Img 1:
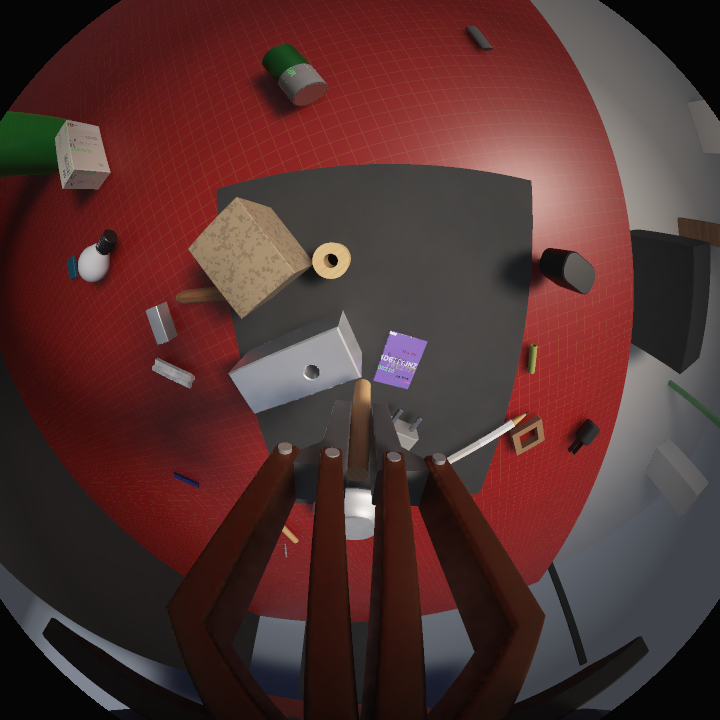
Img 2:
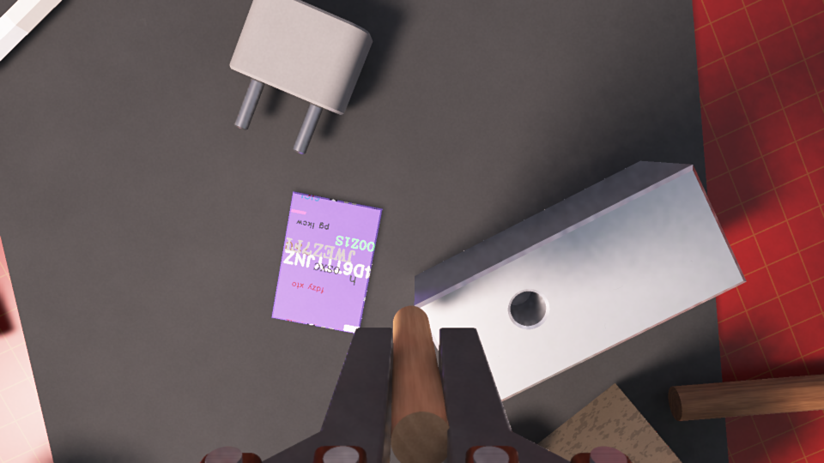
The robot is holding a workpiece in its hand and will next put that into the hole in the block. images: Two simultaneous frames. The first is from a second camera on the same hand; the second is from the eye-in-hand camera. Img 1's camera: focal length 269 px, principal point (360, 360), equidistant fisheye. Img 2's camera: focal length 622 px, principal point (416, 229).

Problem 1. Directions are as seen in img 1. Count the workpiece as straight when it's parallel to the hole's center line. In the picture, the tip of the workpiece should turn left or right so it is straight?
left
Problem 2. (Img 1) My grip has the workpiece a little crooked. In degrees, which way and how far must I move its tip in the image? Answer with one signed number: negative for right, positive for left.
2°
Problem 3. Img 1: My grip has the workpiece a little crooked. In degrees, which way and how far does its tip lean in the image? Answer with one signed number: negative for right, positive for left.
-2°
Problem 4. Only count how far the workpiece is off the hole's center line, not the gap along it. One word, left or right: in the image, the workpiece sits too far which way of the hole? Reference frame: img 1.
right
